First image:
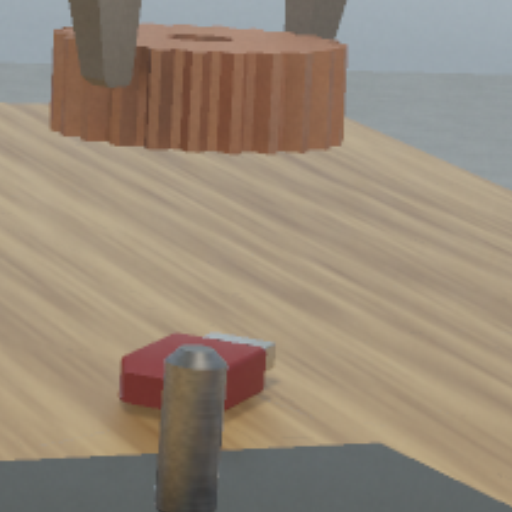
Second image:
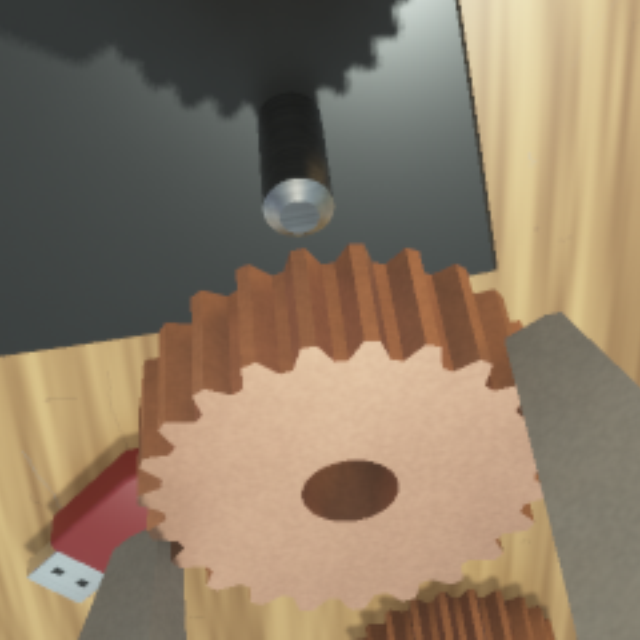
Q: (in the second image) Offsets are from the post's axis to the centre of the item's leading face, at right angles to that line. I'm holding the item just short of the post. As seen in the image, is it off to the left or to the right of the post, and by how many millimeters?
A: To the right, 2.0 mm
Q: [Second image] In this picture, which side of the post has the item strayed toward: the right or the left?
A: It has strayed toward the right.
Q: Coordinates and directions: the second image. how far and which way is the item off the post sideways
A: 2.0 mm right
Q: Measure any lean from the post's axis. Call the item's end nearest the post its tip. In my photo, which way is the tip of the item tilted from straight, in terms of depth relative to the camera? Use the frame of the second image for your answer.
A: Toward the camera
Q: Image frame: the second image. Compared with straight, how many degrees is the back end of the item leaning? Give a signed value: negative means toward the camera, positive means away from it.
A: +3°
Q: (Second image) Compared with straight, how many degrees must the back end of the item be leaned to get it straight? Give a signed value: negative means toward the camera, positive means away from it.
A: -3°
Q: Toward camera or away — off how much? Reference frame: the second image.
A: 1.9 mm away from the camera.
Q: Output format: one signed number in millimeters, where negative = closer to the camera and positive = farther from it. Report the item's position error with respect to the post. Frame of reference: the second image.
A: 1.9
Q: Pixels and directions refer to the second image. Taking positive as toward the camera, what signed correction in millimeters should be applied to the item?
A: +1.9 mm
